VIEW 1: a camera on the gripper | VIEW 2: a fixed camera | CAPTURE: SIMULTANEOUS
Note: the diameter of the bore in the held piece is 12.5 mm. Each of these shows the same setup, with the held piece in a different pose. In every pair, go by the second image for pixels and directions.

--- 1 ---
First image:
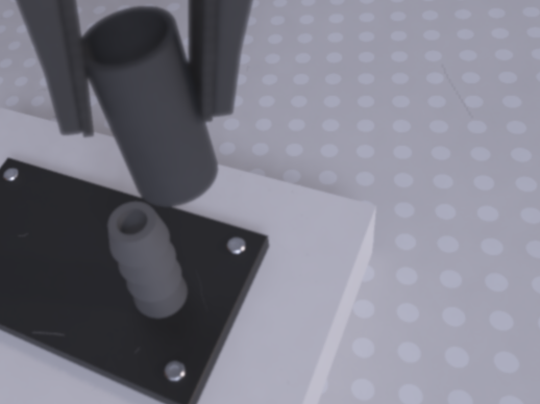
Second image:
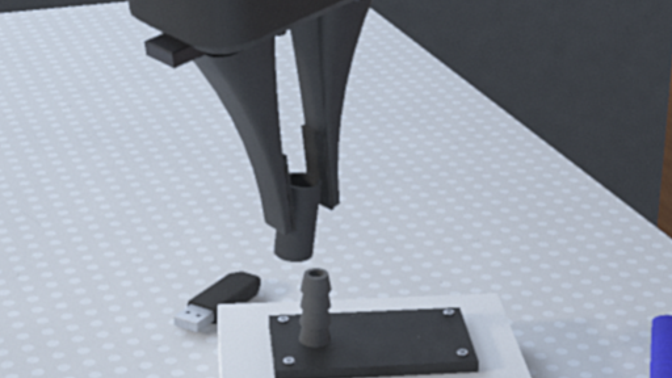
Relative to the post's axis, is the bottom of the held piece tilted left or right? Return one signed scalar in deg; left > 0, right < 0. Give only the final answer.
5
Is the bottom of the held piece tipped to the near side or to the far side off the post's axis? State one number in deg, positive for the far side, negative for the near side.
1
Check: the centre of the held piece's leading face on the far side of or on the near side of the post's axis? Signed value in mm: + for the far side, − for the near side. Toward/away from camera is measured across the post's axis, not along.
-6.2
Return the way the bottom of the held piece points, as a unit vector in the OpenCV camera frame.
[-0.14, 0.94, 0.32]

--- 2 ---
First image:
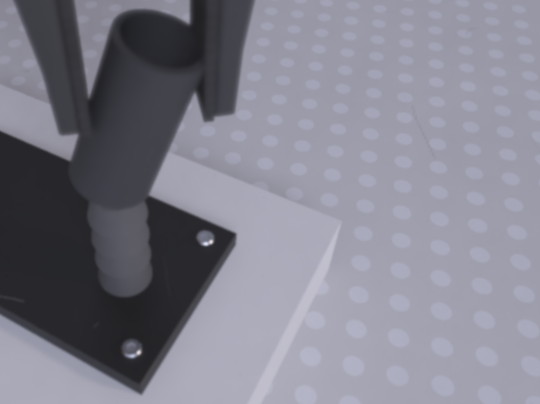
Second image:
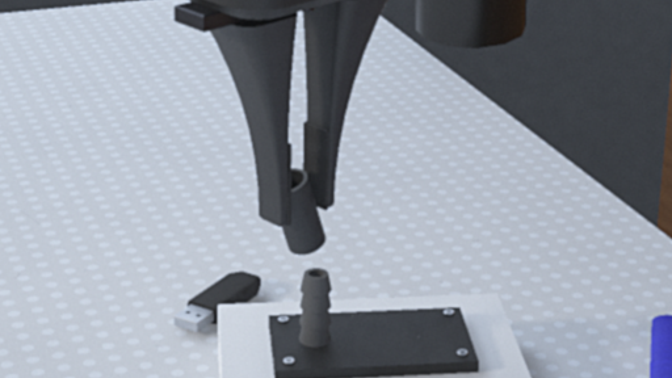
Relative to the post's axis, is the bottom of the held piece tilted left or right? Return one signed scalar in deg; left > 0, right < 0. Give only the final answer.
-15
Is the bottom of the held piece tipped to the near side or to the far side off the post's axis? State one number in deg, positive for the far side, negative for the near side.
13
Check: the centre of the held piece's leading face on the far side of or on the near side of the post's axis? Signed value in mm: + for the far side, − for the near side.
4.3
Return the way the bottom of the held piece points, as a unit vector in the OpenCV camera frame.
[0.19, 0.83, 0.52]

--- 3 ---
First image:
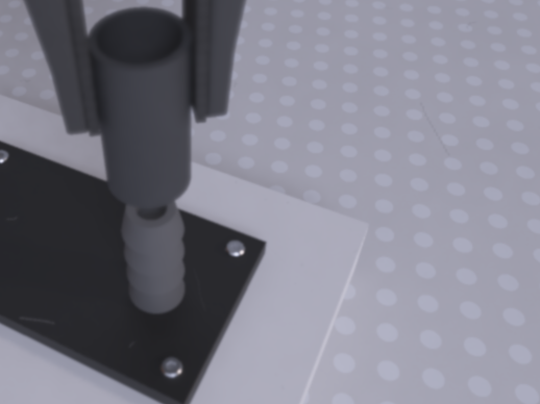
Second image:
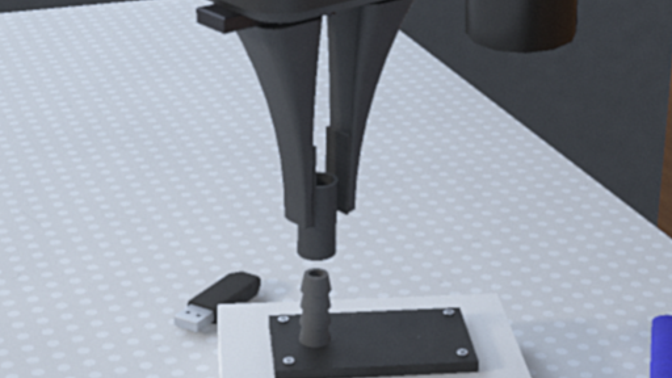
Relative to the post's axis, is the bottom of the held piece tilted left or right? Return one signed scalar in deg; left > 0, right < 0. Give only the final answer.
0
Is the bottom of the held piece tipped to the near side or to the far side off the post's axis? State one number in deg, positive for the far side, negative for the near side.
0
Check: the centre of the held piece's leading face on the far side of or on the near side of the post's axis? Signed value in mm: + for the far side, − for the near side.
0.0
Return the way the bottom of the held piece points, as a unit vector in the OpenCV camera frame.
[-0.04, 0.95, 0.32]

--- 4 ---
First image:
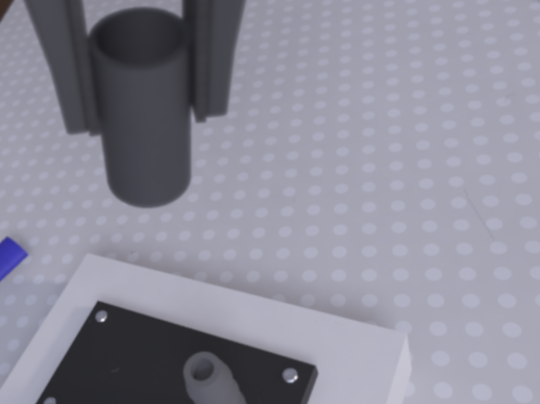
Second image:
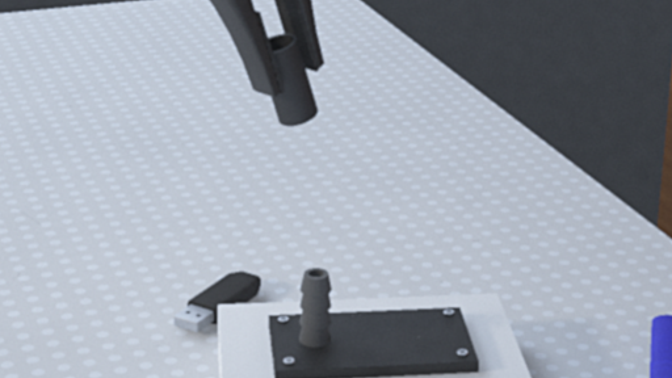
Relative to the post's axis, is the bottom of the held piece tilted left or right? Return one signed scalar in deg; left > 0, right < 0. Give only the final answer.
-16
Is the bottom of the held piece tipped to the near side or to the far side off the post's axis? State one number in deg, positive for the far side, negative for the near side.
6
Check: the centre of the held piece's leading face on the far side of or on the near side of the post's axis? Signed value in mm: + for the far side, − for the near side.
-5.5
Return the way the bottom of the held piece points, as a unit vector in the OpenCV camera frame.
[0.22, 0.88, 0.42]

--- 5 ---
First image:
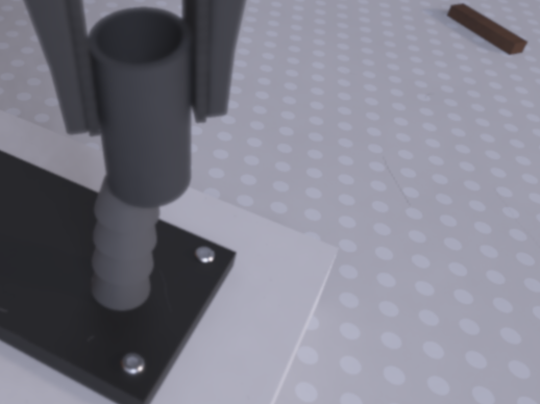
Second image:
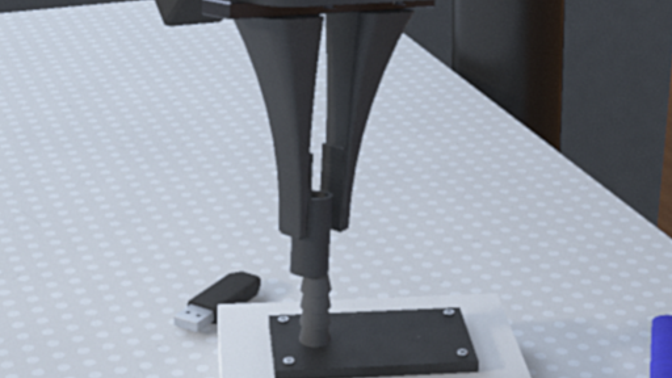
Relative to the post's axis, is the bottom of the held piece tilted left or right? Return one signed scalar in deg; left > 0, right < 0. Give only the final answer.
2
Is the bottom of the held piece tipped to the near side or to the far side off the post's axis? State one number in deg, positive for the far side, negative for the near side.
-11
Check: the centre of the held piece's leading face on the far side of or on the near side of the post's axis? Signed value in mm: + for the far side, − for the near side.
-2.0
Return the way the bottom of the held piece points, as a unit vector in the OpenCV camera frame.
[-0.06, 0.99, 0.13]
